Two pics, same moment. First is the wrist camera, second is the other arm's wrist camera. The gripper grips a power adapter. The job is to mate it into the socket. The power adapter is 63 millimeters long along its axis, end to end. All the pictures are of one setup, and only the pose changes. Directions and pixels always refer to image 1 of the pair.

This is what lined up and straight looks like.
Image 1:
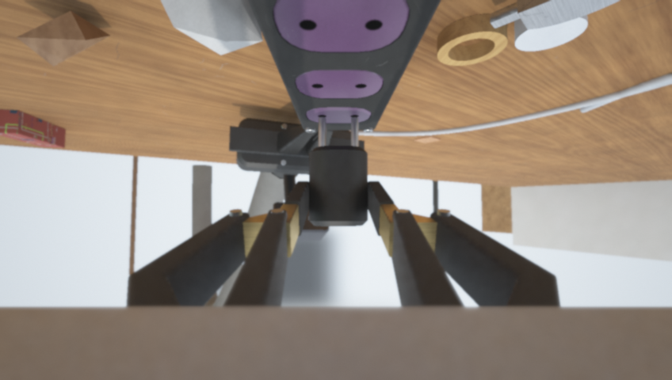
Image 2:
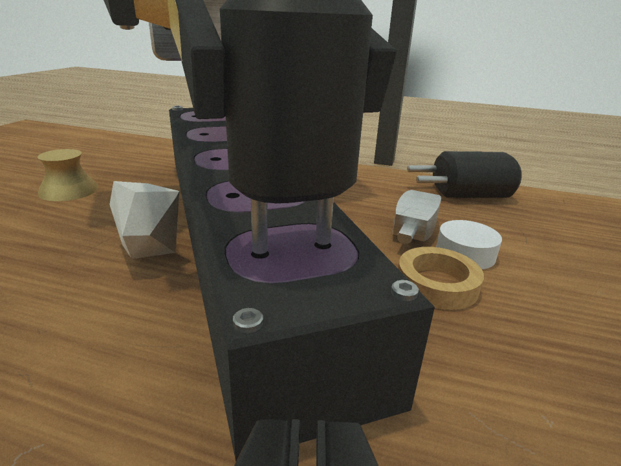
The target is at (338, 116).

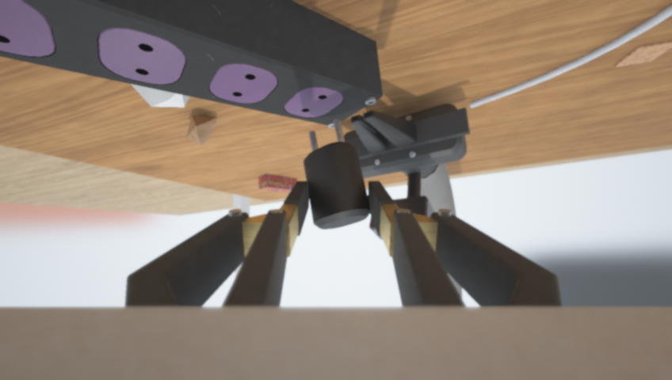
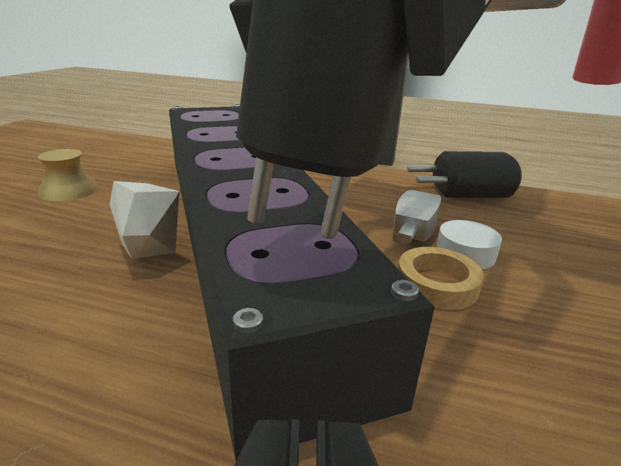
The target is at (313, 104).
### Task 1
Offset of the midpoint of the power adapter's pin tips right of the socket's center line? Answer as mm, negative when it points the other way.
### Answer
5

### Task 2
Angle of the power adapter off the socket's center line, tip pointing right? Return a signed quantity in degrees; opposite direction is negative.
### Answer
-5

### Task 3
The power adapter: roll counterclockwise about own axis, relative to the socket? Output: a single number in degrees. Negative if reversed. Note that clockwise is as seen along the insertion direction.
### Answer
-22

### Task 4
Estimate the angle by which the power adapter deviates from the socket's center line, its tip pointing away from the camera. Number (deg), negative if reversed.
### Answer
8

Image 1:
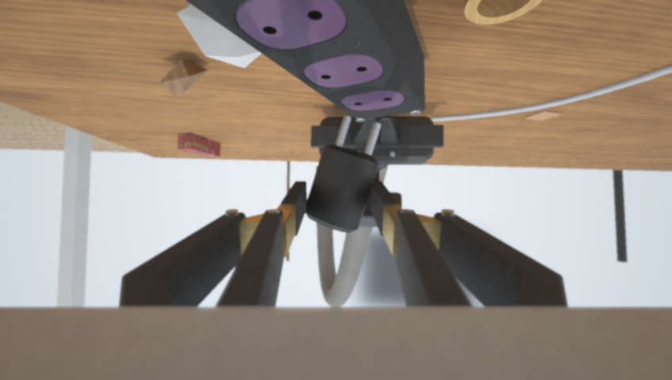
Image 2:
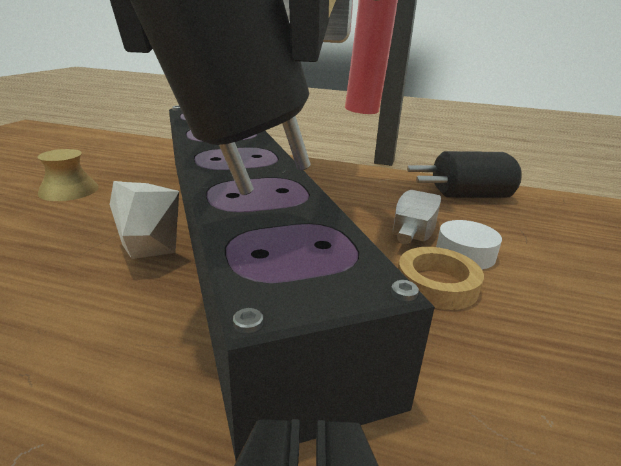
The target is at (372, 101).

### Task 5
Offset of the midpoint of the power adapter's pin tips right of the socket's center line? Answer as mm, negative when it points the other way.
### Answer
-6

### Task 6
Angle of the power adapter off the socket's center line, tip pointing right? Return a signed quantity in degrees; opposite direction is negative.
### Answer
18

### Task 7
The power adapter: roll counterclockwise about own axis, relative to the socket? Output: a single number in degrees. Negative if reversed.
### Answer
0

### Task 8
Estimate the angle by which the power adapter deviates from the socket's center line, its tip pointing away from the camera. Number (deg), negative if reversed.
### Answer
-7

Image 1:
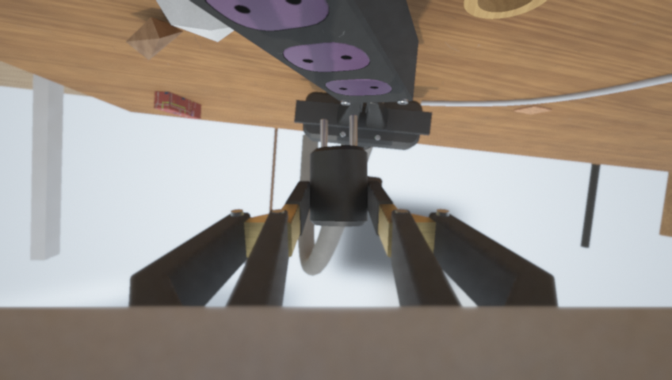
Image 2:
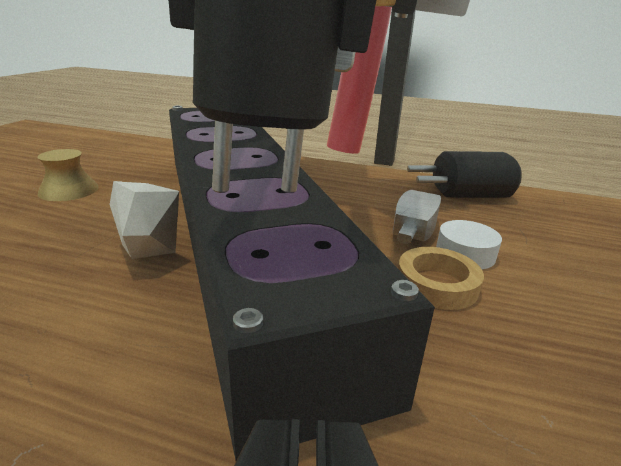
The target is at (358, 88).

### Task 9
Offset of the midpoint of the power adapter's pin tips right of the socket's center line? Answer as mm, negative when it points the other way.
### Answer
-10

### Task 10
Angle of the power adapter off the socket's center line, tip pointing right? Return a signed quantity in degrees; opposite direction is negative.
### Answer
-5

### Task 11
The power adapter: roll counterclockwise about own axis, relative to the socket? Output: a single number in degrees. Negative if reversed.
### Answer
3

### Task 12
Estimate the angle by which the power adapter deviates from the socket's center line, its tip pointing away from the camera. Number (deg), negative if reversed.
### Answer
6

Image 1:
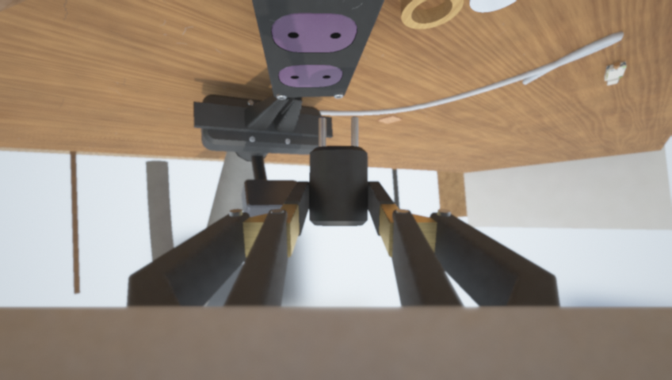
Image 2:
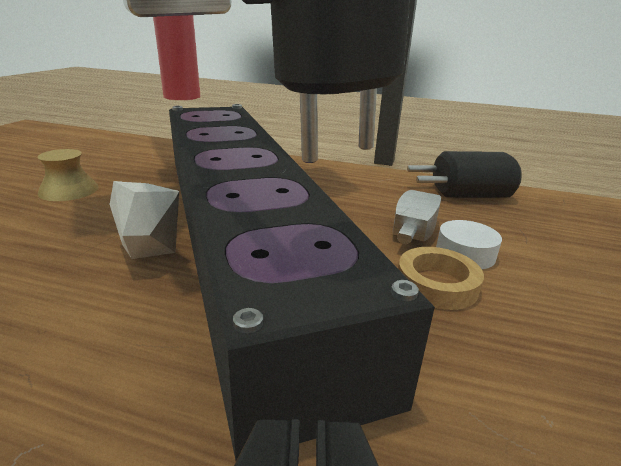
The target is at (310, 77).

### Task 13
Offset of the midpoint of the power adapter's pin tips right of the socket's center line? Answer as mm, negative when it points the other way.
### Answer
15

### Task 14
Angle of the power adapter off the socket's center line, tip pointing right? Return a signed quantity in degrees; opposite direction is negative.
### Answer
4

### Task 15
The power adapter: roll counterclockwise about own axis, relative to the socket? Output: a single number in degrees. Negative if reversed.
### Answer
12

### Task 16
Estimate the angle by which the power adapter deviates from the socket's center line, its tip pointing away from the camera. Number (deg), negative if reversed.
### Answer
0

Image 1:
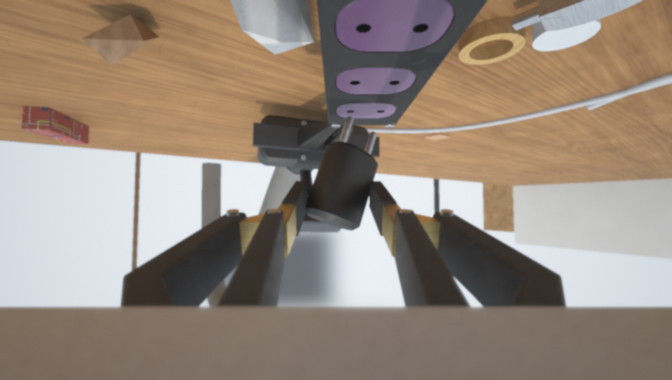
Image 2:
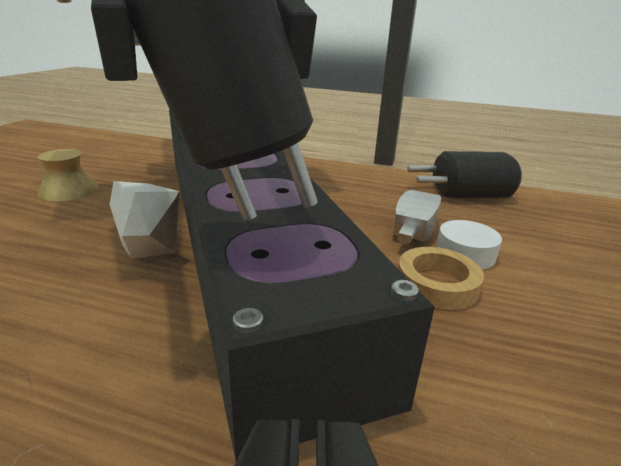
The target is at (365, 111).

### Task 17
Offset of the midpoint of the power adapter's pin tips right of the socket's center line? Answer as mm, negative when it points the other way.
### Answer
-2

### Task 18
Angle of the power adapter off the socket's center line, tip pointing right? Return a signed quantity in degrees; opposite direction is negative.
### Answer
17

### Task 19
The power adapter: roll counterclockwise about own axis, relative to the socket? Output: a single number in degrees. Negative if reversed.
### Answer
-32

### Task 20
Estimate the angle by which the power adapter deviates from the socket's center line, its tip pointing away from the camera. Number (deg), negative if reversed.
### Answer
12
